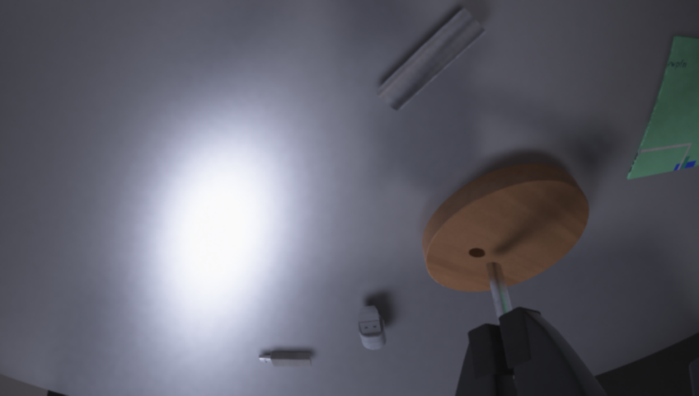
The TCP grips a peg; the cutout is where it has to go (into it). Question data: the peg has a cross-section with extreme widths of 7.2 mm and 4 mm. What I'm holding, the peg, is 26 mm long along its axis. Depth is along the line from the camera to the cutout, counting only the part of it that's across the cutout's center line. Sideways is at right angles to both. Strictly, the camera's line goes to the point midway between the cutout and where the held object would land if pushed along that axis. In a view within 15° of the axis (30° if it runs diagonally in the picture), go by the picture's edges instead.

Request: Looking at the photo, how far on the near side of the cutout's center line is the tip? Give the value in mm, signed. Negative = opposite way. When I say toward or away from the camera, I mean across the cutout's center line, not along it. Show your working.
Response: Tip at (493, 265), cutout at (477, 252)
Gap along the axis ≈ 3.3 mm
Pushed straight in, it lands at (490, 257)
Its miss has a component of 9.3 px to the far side
Scale that way ≈ 1.54 px/mm
Offset = 9.3 / 1.54 = 6.0 mm
=> -6.0

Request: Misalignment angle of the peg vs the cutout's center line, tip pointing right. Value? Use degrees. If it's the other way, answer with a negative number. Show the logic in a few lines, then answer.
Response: Tip at (493, 265)
10 mm back along its center line: (500, 292)
If it were straight, that would be at (501, 291)
The difference has a component of 2.1 px left
At about 3.08 px/mm, that's 2.1 / 3.08 = 0.7 mm
Its rear end leans asin(0.7 / 10) = 4° that way, so its tip points right
=> 4

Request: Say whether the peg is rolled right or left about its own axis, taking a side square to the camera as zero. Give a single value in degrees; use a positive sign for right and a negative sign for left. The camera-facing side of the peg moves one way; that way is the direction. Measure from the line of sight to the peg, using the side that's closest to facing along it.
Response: -33

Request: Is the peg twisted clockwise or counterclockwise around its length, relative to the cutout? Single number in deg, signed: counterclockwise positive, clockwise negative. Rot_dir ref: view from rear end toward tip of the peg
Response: 3

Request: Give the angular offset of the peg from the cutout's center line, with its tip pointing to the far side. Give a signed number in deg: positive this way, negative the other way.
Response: -2

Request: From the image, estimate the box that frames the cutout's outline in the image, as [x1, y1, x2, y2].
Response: [468, 247, 485, 257]

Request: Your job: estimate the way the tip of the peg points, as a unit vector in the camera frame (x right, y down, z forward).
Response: [-0.01, -0.76, 0.64]
